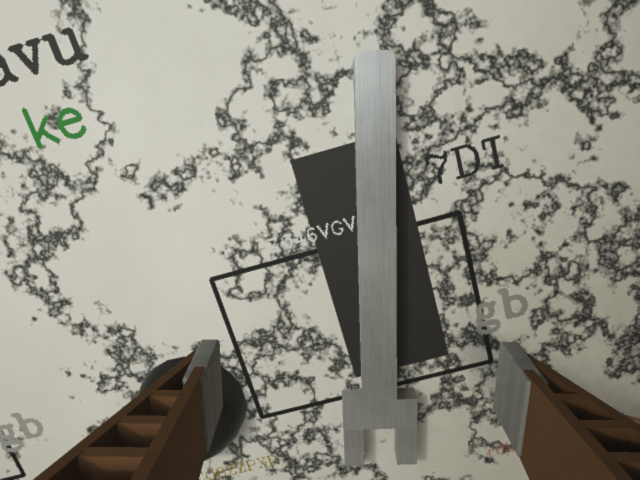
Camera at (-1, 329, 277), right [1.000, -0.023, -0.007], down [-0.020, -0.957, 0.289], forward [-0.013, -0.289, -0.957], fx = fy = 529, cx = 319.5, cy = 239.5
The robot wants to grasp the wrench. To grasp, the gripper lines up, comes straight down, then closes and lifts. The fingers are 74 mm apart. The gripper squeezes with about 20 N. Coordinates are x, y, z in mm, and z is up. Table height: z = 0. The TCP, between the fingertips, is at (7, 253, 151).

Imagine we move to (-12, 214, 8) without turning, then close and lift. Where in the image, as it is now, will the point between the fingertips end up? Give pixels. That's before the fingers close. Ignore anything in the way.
(307, 299)

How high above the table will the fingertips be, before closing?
8 mm

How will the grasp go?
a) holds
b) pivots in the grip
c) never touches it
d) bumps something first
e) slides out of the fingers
d
